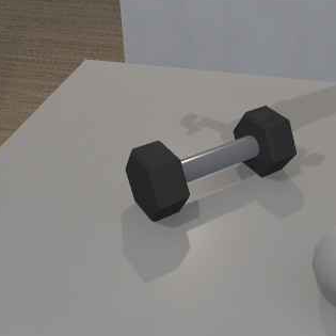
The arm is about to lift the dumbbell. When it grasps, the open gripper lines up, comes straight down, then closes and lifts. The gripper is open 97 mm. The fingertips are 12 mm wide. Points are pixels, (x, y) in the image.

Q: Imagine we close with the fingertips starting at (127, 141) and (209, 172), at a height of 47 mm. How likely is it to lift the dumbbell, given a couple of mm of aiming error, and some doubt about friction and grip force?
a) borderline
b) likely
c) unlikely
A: c
